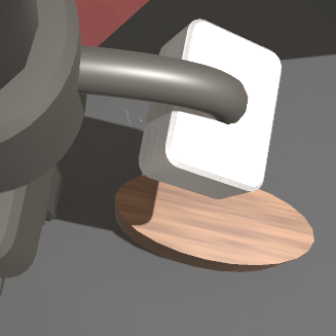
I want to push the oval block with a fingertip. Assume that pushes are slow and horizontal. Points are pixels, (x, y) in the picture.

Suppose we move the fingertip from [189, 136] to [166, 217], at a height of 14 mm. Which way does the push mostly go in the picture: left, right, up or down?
down

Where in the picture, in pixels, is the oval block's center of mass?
[208, 224]

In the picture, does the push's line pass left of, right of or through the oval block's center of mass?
Left of it

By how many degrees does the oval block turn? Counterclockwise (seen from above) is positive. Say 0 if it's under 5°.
35
